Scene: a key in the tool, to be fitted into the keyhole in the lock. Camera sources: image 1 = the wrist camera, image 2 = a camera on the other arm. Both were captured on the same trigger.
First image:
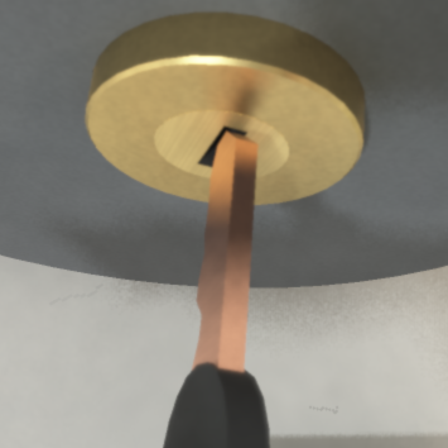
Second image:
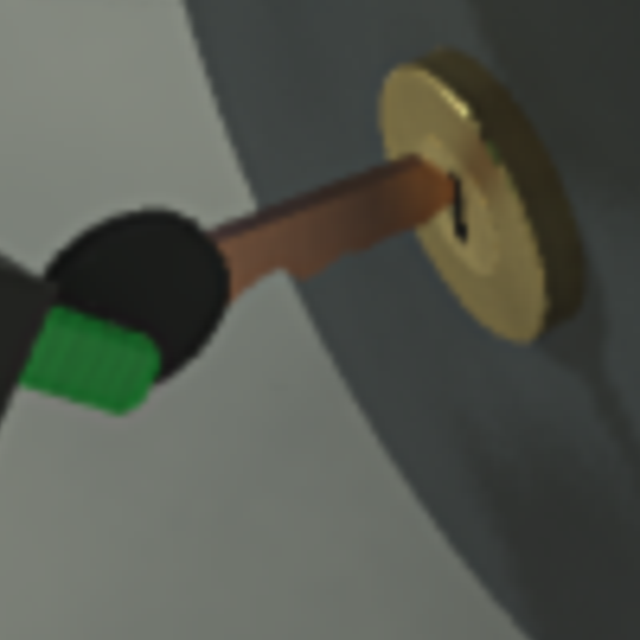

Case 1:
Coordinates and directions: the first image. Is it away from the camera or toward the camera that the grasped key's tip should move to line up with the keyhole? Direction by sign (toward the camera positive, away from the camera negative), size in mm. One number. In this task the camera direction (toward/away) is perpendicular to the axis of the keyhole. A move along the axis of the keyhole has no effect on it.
-3
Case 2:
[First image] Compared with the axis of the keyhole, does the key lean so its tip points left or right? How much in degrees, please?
1.7° left
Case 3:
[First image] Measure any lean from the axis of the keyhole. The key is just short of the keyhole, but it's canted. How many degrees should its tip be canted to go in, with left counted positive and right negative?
-1.7°
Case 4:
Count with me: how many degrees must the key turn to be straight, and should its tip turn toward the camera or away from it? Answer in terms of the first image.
6.5 degrees, toward the camera.
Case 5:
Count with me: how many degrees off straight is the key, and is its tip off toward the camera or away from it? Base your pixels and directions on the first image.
6.5 degrees, away from the camera.
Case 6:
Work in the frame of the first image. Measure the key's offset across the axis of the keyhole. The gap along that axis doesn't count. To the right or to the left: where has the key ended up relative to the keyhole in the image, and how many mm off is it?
To the right, 1 mm
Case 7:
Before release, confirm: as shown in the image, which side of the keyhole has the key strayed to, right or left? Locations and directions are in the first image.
Right
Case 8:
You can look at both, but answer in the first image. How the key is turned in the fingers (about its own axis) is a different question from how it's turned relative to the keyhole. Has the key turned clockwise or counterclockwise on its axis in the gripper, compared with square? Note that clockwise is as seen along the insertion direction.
Clockwise
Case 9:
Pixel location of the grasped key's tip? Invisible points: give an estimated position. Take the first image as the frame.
x=232, y=141
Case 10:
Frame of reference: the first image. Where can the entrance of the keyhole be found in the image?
x=221, y=148
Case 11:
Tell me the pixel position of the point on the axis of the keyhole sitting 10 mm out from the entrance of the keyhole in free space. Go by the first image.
x=210, y=232
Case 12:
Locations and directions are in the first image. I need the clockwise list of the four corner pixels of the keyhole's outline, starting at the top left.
x=224, y=125, x=248, y=131, x=218, y=169, x=197, y=163
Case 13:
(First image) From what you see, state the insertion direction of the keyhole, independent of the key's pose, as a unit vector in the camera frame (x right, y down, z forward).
[0.12, -0.95, 0.27]
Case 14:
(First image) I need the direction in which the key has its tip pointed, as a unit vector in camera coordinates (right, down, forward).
[0.09, -0.92, 0.38]
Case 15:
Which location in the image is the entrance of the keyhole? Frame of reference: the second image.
x=457, y=206
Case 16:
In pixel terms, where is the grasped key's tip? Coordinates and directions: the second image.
x=447, y=184
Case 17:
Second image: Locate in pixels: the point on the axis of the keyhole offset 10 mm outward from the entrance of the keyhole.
x=371, y=249
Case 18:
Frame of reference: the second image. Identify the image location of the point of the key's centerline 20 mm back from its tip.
x=266, y=253
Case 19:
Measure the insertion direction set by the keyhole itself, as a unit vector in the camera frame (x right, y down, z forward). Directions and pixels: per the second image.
[0.81, -0.38, 0.44]
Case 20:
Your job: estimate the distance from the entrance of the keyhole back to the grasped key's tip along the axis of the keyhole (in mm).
1
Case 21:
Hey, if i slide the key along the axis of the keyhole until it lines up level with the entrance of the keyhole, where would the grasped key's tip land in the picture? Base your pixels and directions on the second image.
x=455, y=180
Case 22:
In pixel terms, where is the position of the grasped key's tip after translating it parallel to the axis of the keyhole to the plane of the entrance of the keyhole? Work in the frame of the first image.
x=233, y=133
